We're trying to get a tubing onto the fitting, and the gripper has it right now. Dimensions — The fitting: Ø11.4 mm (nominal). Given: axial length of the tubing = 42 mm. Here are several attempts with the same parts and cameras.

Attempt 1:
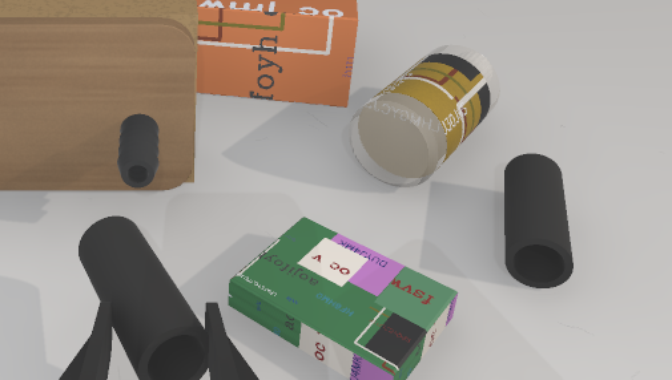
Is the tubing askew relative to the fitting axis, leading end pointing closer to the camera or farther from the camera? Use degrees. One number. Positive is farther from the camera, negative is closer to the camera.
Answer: 8

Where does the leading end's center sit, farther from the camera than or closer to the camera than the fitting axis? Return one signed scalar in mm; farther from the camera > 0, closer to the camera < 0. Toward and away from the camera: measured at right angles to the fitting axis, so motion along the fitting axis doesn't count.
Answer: 2.7
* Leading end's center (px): (109, 244)

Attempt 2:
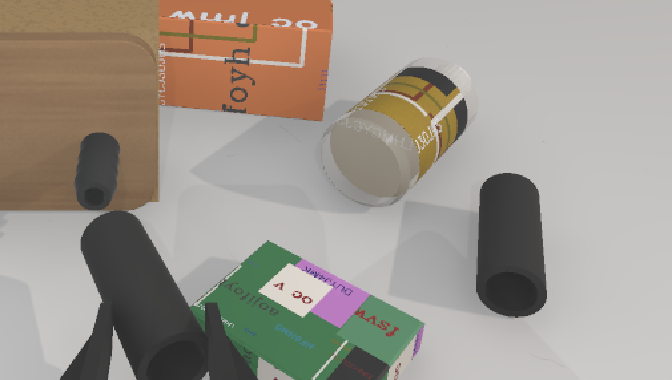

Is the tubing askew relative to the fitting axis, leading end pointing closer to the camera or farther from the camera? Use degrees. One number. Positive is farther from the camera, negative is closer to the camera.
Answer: 5
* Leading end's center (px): (111, 238)

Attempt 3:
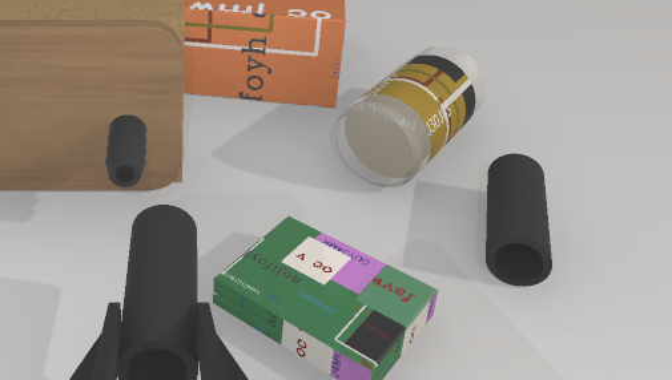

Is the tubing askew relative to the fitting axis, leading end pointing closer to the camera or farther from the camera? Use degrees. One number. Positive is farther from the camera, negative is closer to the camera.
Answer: 0

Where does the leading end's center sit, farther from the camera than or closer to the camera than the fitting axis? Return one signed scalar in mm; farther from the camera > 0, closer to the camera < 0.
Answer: -2.6
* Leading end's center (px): (164, 230)

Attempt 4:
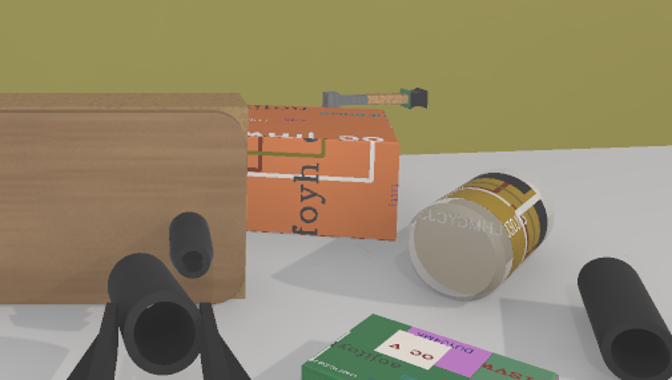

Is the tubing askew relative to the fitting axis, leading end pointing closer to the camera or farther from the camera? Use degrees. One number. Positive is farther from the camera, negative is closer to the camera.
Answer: 11

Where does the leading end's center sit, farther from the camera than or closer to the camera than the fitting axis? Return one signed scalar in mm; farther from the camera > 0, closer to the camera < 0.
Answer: 2.8
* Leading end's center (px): (139, 285)
